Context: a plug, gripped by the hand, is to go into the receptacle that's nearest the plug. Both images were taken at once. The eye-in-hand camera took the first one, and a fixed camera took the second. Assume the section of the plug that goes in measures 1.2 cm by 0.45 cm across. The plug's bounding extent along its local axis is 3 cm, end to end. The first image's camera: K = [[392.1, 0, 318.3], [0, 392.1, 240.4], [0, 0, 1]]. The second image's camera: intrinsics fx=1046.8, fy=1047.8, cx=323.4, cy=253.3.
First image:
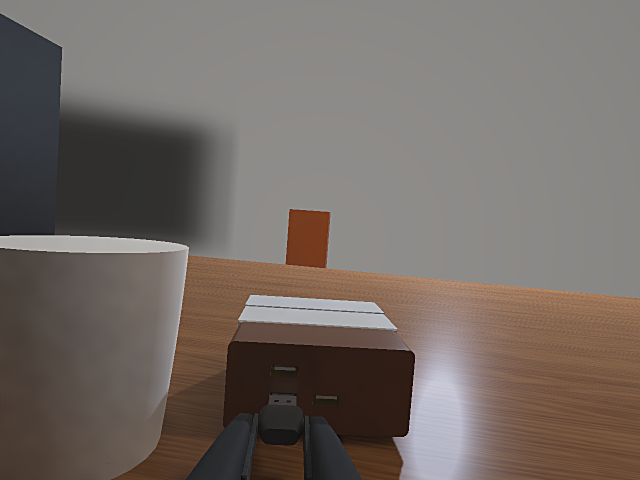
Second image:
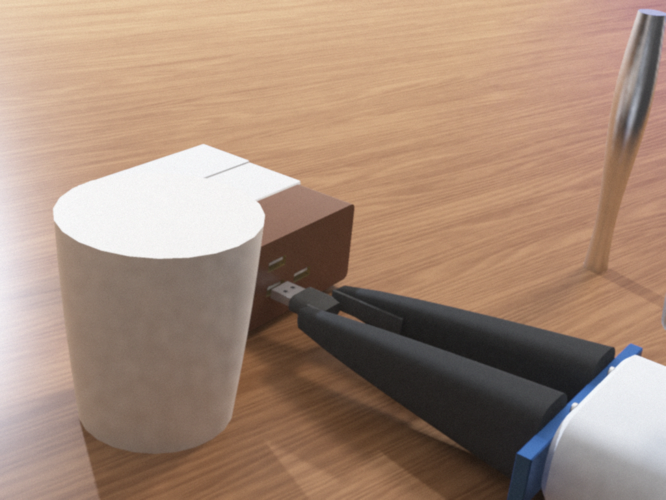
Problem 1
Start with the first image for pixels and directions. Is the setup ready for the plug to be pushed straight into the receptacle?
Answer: Yes. It's lined up and straight, so slide it straight in.
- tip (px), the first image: [282, 400]
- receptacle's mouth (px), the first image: [282, 398]
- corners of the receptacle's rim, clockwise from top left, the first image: [269, 392], [297, 393], [296, 404], [268, 402]
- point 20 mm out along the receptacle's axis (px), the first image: [281, 420]
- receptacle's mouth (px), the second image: [275, 288]
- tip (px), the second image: [278, 289]
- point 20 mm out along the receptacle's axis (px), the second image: [310, 303]
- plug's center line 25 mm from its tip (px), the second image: [323, 308]
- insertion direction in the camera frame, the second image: [-0.80, -0.32, 0.50]
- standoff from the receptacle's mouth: 2.1 mm
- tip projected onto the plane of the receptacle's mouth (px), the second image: [275, 287]
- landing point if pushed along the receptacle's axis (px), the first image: [282, 398]
